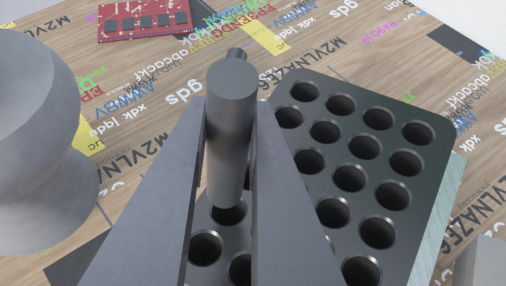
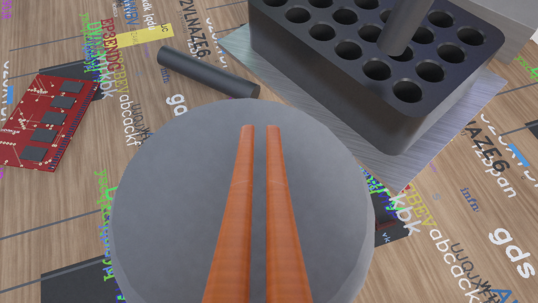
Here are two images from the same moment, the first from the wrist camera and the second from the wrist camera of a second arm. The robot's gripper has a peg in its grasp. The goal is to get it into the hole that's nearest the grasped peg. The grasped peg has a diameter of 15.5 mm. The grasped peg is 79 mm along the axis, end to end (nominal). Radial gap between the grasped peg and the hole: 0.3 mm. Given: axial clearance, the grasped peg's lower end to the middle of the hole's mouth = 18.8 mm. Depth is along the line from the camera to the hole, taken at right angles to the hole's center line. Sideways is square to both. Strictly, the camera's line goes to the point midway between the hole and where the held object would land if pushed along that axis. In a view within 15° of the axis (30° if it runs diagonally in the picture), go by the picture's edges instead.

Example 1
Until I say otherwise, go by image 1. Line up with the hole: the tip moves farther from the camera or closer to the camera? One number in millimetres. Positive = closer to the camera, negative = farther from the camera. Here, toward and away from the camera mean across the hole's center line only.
-1.9
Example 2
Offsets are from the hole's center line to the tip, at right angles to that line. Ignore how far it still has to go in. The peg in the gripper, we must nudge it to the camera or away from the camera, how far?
Away from the camera, 1.9 mm.
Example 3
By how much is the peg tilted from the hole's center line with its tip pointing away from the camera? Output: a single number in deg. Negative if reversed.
8
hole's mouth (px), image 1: (228, 209)
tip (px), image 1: (224, 191)
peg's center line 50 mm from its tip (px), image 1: (228, 130)
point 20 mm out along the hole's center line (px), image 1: (226, 186)
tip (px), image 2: (390, 46)
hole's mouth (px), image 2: (377, 68)
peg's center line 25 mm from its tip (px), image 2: (412, 5)
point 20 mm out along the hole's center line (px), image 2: (387, 42)
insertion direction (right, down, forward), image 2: [0.00, 0.51, 0.86]
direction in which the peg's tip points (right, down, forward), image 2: [-0.15, 0.54, 0.83]
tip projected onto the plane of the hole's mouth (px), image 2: (380, 70)
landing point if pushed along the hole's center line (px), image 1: (226, 213)
